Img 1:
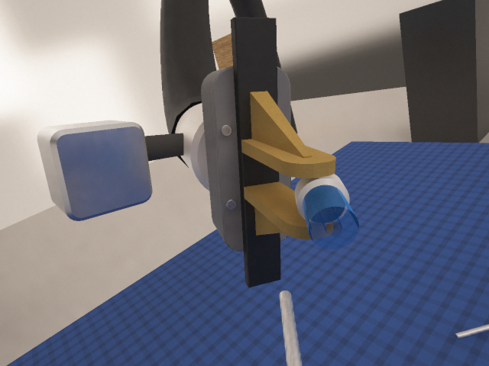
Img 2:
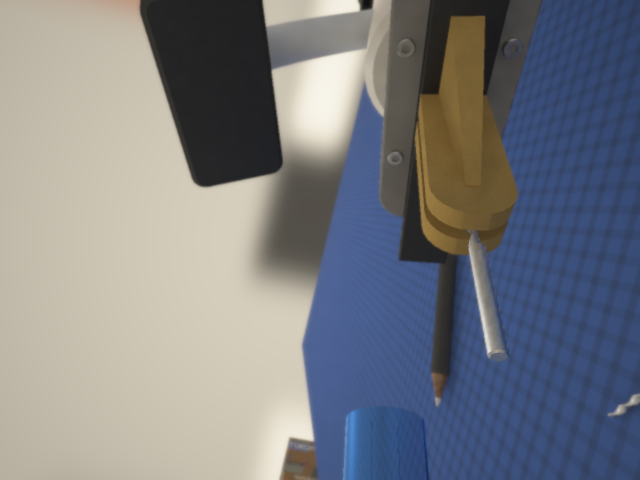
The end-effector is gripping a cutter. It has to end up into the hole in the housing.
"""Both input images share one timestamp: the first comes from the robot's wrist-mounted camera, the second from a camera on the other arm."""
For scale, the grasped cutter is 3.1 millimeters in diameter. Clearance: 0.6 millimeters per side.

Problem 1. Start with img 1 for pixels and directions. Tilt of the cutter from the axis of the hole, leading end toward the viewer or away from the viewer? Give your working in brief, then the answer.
Leading end at [285, 294]
10 mm back along its center line: [289, 326]
If it were straight, that would be at [287, 324]
The difference has a component of 1.5 px away from the viewer
At about 3.3 px/mm, that's 1.5 / 3.3 = 0.5 mm
Its tail end leans asin(0.5 / 10) = 3° that way, so its leading end points toward the viewer
Answer: toward

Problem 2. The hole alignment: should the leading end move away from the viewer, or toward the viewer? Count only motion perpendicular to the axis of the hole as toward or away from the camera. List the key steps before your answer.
Img 1: leading end at [285, 294], hole at [333, 228]
Img 2: leading end at [499, 357], hole at [384, 422]
Let g be the gap along the axis, d the offset away from img 1's camera, and s the offset to the right in img 1
s ≈ -15.8 mm
In img 1 it looks 11.7 mm out along the axis: 0.54 g + 0.83 d + 0.15 s = 11.7
In img 2 it looks 9.7 mm out along the axis: 0.94 g - 0.11 d - 0.33 s = 9.7
Solving: g = 6.3 mm, d = 12.9 mm
Answer: toward
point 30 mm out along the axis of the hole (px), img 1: [370, 320]
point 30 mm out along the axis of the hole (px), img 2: [382, 279]
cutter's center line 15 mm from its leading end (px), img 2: [483, 281]
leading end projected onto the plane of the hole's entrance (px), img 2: [508, 398]
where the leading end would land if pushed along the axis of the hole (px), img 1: [283, 278]
